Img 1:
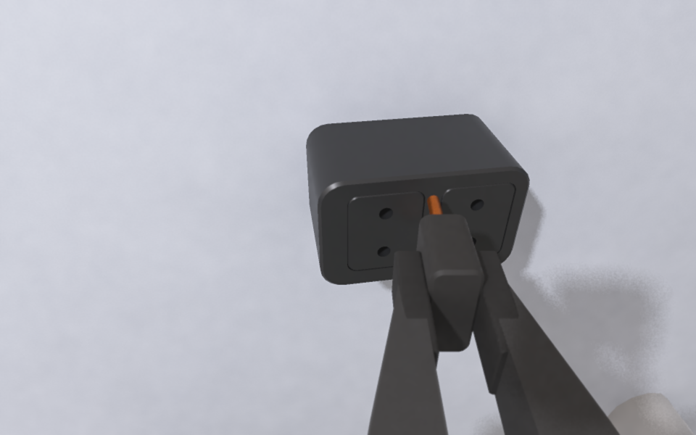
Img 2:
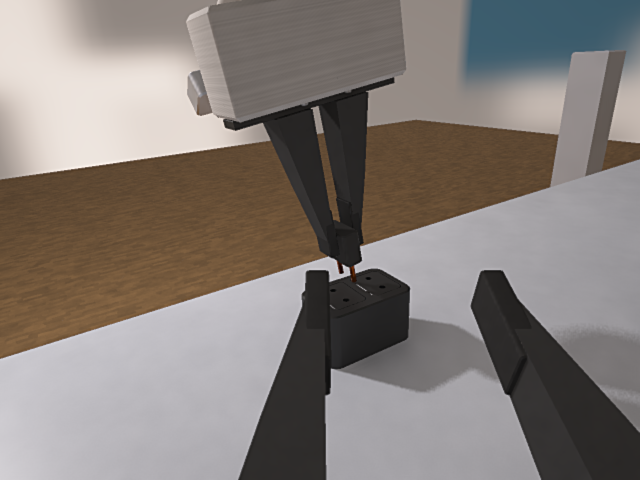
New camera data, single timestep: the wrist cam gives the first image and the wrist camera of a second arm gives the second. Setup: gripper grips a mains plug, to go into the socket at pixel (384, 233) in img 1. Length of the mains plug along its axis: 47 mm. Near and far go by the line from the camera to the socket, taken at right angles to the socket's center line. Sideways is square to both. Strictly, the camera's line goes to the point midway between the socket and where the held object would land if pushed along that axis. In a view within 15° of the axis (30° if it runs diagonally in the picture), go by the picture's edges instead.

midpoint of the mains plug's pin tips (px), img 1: (430, 220)
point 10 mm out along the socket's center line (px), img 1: (390, 249)
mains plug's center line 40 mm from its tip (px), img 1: (447, 299)
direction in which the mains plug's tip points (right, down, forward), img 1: [0.00, -0.59, 0.81]
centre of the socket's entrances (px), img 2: (339, 295)
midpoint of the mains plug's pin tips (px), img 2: (347, 277)
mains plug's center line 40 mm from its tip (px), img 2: (339, 235)
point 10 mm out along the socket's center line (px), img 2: (339, 284)
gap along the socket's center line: 7.6 mm
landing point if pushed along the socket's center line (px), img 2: (348, 285)
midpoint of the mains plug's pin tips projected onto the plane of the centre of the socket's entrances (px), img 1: (424, 209)
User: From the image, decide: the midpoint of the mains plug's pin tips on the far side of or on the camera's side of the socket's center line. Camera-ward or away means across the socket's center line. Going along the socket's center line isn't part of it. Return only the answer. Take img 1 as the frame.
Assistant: camera's side
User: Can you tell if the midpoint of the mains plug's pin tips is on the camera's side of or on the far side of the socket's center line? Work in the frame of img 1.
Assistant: camera's side
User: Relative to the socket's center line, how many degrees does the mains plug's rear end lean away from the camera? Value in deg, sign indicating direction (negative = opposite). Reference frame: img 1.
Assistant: -3.7
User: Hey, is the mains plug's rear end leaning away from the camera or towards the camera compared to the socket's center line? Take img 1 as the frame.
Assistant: towards
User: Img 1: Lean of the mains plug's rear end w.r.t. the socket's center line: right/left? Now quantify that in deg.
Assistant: left, 8.4°
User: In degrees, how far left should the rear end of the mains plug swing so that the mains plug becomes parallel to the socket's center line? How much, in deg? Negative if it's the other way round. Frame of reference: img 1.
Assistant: -8.4
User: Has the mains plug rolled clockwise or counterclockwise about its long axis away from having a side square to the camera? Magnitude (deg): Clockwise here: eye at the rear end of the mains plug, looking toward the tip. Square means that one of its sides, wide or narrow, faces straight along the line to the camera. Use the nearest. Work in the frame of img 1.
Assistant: clockwise, 15.5°
